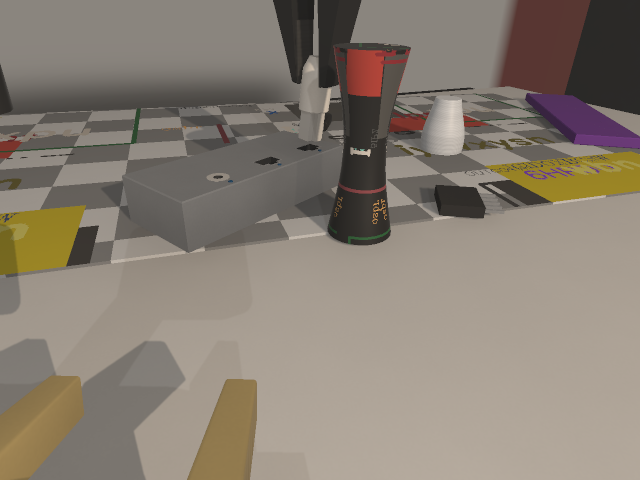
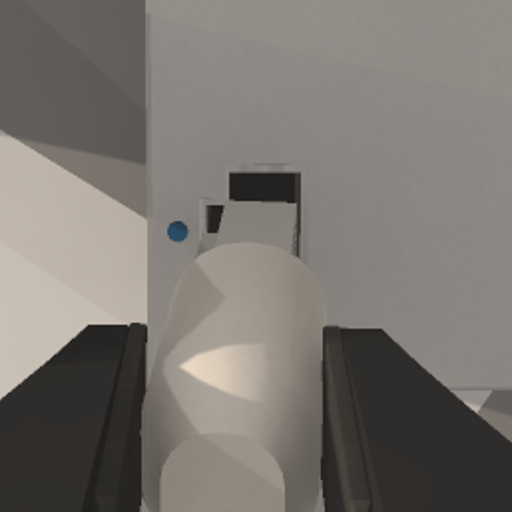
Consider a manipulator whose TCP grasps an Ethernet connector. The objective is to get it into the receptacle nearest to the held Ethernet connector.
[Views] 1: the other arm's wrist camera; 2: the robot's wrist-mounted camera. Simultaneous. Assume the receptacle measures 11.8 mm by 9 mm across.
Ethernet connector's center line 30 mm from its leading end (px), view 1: (317, 80)
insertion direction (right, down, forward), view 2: [0.01, -0.18, 0.98]

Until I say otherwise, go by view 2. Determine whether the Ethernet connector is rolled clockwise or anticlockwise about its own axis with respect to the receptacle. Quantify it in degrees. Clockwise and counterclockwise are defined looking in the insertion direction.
clockwise, 1°
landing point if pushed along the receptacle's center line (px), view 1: (309, 147)

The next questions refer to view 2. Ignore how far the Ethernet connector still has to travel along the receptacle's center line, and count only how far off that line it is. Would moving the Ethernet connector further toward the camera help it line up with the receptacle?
Yes

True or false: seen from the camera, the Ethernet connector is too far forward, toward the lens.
False

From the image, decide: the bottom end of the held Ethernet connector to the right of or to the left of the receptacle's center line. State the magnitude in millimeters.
left, 0.5 mm
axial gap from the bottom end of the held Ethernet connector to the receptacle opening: 4.6 mm
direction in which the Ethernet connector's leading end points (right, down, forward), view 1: [-0.13, 0.88, 0.47]
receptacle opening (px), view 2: (264, 231)
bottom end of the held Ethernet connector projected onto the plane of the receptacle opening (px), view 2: (259, 243)

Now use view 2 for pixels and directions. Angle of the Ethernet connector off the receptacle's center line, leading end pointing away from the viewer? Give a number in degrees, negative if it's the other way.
-4
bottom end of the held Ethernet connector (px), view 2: (260, 258)
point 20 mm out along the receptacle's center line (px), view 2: (268, 305)
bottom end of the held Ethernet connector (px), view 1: (310, 138)
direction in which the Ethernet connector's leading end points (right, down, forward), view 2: [0.09, -0.26, 0.96]

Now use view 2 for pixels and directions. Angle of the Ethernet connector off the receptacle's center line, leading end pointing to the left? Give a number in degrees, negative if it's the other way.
-4
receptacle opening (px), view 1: (307, 147)

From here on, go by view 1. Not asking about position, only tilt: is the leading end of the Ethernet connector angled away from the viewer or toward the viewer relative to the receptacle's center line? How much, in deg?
toward, 1°

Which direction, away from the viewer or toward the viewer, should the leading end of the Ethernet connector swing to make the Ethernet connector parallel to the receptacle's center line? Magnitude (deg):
away, 1°
